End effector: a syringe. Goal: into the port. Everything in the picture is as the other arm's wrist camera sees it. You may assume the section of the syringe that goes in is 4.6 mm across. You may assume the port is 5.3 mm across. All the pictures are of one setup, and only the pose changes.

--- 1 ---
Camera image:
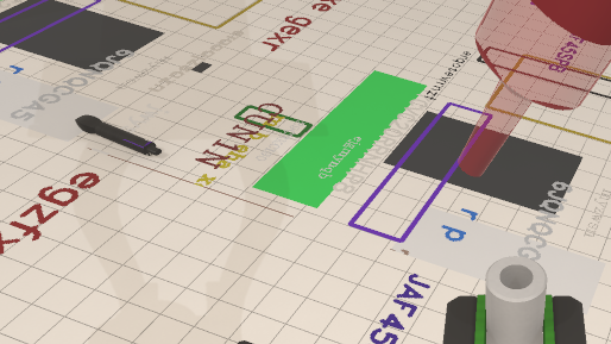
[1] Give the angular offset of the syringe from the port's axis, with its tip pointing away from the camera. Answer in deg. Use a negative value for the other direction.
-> 2
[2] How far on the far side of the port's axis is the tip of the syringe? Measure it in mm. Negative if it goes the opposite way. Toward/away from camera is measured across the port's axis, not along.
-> 0.7
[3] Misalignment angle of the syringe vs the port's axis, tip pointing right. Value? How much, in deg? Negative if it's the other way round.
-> -27
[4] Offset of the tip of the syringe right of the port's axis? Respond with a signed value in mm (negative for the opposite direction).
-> -6.6
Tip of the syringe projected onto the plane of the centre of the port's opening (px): [474, 273]

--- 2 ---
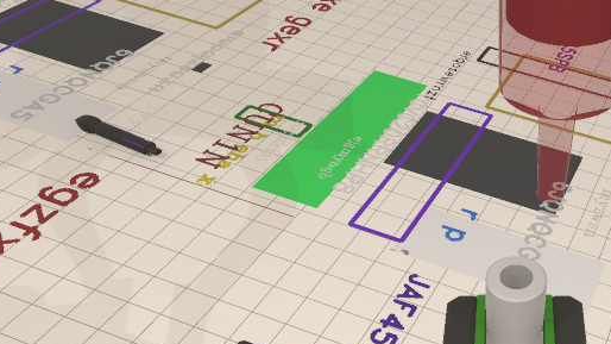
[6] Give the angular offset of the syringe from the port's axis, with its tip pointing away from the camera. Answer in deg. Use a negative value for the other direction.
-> 0
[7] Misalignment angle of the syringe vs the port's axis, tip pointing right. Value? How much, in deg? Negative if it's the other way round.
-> 0
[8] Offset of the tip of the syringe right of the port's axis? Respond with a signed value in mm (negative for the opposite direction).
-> 4.2
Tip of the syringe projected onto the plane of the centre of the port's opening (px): [543, 278]

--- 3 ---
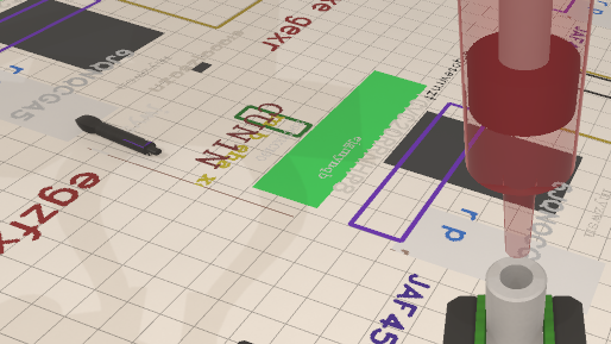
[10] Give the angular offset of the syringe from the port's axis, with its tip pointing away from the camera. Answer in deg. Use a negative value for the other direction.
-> -1
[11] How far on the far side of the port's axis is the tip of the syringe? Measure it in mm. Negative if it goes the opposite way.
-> 0.0
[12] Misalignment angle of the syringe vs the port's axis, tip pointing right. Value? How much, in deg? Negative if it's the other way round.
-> 0
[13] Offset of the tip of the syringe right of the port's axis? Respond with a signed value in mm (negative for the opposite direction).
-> 0.0
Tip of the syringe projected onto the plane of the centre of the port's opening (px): [516, 276]

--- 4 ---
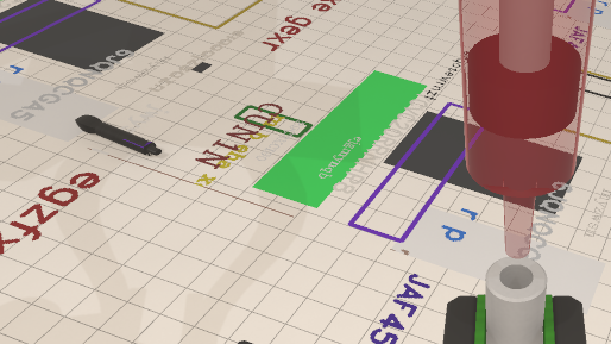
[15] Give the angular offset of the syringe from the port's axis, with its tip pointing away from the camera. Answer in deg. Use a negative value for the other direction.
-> 0
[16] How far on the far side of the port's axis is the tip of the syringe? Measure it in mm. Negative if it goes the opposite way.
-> 0.0
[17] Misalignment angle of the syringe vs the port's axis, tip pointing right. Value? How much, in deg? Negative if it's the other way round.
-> 0
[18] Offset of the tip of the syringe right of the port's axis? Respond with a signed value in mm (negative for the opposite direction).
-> 0.0
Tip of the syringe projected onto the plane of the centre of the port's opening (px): [516, 276]
